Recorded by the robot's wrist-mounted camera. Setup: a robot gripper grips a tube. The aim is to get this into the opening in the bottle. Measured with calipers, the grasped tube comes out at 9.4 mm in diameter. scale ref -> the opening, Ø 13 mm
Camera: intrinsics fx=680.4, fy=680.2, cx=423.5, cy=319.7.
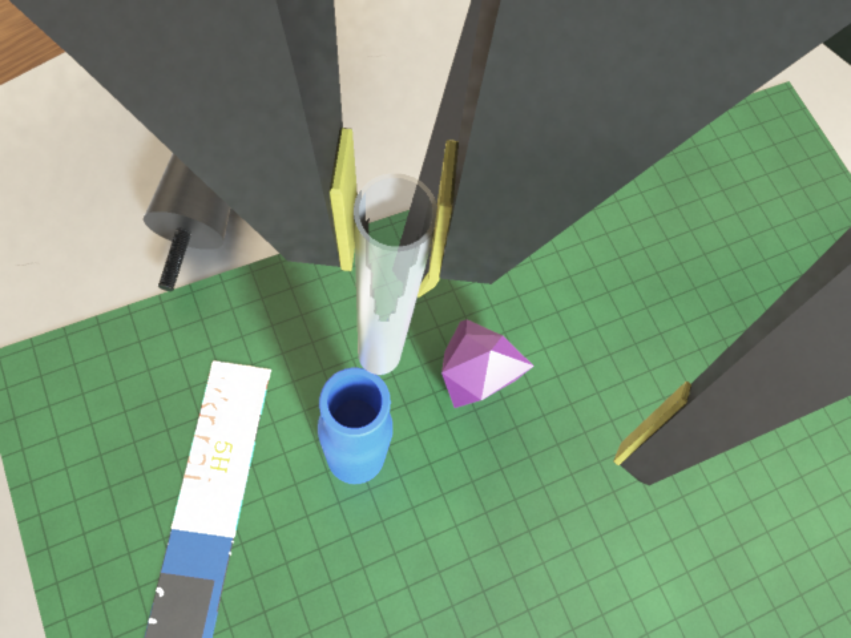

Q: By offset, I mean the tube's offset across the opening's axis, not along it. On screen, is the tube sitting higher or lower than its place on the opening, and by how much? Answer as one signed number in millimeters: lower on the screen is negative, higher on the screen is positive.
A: +8 mm

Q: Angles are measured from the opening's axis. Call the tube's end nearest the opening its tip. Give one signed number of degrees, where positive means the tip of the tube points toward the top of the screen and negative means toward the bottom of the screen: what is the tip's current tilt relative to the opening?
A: 4

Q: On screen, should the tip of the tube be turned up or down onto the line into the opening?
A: down

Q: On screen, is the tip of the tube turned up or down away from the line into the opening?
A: up

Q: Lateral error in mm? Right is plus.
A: 5 mm

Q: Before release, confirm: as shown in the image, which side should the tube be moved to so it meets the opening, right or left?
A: Left
